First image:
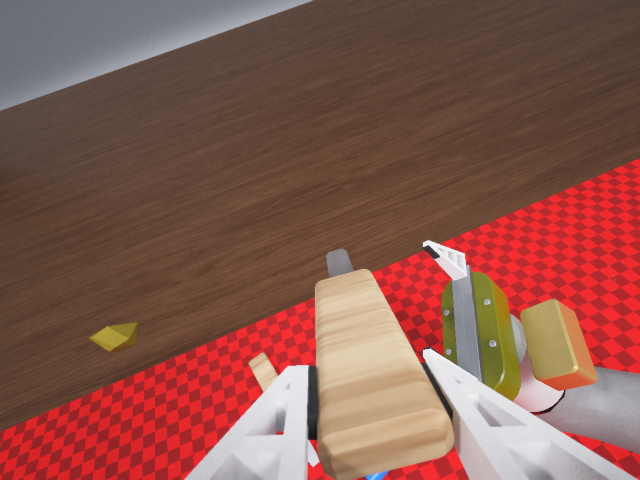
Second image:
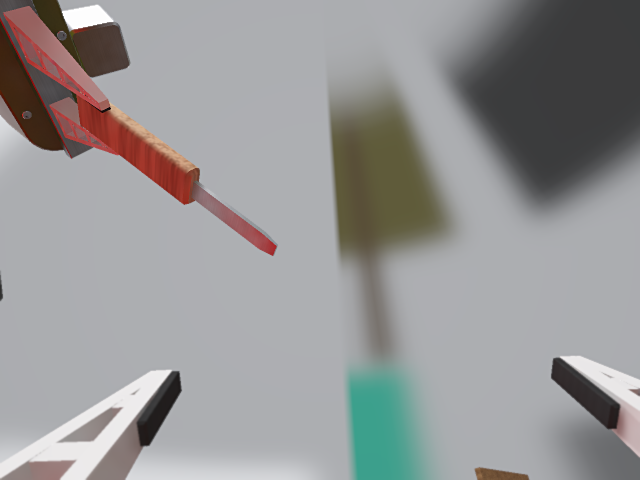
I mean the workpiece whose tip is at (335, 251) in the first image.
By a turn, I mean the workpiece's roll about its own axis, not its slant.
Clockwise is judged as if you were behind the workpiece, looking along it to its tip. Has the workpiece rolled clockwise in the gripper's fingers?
No
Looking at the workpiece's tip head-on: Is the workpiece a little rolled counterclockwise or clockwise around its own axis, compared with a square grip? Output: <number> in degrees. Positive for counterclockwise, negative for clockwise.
-14
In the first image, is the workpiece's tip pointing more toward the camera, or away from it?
Away
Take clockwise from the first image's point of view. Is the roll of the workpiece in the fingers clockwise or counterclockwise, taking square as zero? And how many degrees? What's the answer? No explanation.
Counterclockwise, 14°
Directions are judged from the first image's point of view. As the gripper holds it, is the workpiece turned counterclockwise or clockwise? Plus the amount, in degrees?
Counterclockwise, 14°
